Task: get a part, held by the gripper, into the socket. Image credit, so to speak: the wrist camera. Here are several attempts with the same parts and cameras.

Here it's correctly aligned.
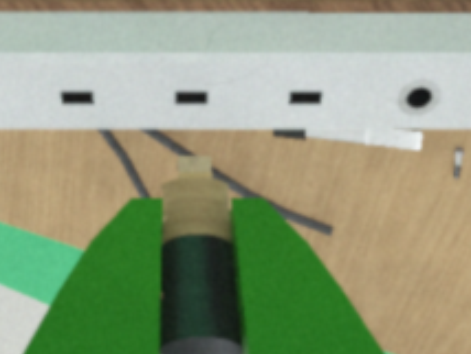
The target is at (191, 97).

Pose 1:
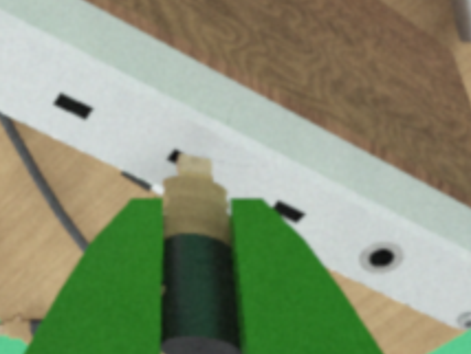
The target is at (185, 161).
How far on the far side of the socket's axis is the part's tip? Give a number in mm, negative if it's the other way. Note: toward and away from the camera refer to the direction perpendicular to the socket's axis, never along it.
-2.1
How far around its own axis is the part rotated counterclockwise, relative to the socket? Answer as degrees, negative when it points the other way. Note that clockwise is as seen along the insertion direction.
+18
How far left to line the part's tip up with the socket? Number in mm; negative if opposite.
+1.7
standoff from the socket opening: 2.4 mm

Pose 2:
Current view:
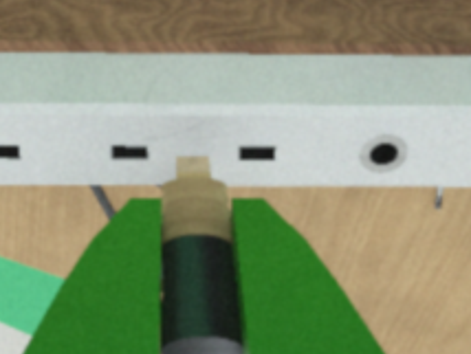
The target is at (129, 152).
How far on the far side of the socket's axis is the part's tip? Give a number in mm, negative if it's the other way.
-0.4
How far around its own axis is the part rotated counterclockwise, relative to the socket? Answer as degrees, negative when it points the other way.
+1
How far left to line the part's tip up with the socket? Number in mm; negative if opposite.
+12.5
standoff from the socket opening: 2.7 mm

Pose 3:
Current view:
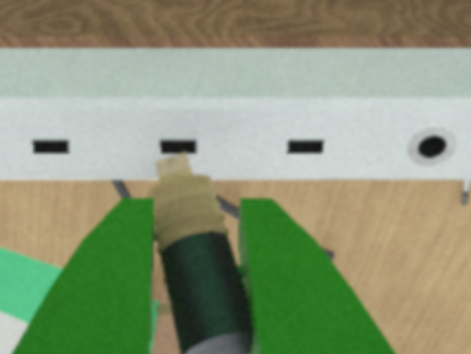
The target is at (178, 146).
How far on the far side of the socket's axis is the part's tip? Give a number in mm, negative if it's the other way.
+0.5
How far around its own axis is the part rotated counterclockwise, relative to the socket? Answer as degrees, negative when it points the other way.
+12
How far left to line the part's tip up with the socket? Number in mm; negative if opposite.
-1.3
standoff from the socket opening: 3.9 mm

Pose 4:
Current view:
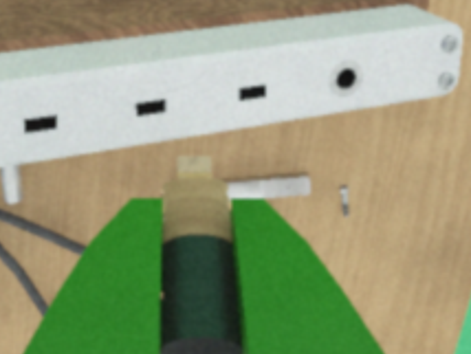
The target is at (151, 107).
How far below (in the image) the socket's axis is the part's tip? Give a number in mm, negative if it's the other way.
-0.5
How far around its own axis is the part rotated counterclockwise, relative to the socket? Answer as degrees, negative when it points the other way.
+1
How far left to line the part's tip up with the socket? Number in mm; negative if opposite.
+1.2
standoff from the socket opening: 28.4 mm

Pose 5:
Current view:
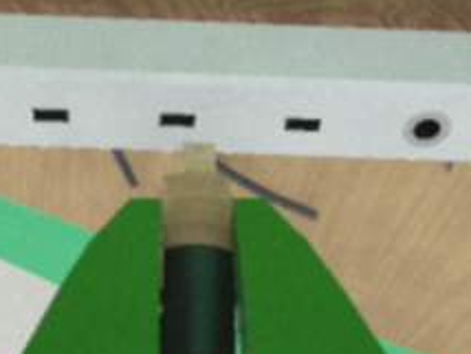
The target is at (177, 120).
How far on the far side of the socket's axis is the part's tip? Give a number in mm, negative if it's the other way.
+0.1
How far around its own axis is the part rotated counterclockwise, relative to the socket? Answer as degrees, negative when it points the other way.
0
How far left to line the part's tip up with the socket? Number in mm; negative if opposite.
+4.1
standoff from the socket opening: 7.7 mm

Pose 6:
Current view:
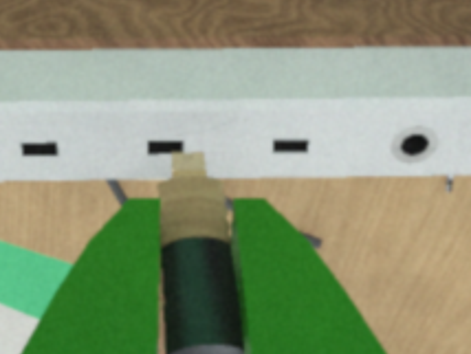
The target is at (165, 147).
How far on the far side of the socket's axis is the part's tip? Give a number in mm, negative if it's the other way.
-1.8
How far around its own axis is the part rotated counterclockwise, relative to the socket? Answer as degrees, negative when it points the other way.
0
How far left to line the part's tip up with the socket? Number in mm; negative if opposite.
+4.3
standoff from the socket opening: 5.2 mm

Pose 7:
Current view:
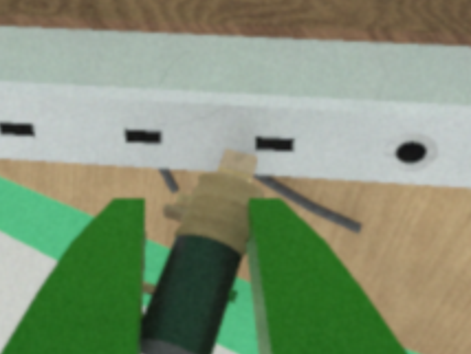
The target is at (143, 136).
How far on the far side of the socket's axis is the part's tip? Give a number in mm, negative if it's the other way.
+1.0
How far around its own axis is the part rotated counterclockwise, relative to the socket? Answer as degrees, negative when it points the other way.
-1
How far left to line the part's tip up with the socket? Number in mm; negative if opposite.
+19.4
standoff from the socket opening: 0.9 mm
